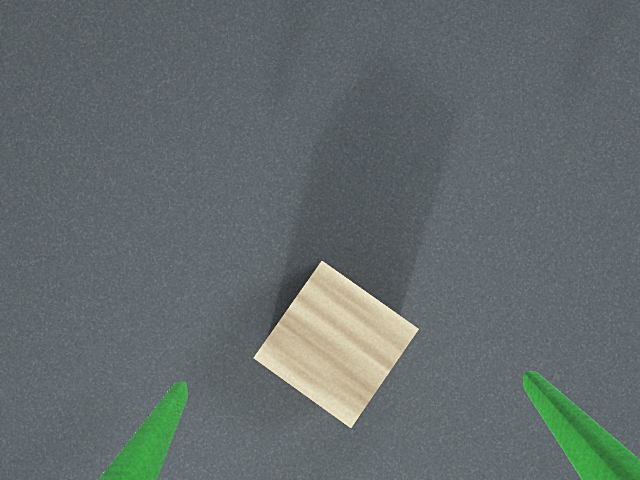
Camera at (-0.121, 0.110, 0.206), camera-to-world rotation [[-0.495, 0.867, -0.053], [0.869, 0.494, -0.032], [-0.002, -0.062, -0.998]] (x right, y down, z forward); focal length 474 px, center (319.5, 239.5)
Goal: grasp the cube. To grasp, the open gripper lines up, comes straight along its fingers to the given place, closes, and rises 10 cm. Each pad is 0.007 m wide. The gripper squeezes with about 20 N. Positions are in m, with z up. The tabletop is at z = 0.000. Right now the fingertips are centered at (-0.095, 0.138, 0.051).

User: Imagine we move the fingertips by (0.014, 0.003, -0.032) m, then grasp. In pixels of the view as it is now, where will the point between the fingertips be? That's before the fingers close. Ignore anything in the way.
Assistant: (339, 400)

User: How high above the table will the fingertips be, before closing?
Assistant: 0.019 m

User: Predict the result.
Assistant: It slips out as the fingers close.

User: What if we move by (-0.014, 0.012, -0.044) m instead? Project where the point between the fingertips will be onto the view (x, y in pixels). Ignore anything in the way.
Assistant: (390, 343)
